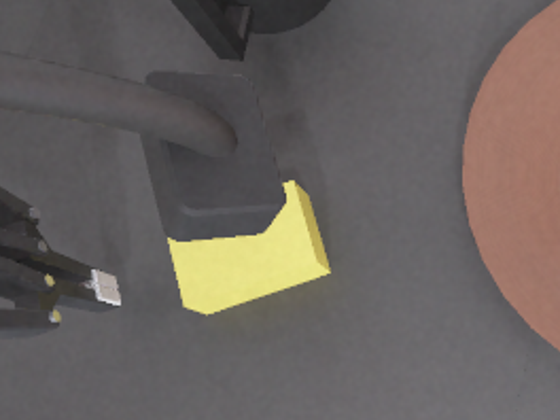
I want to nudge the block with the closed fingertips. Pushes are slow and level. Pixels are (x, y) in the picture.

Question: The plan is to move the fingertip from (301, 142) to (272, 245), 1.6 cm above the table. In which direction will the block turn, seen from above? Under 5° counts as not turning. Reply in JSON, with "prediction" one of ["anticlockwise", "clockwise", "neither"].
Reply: {"prediction": "clockwise"}
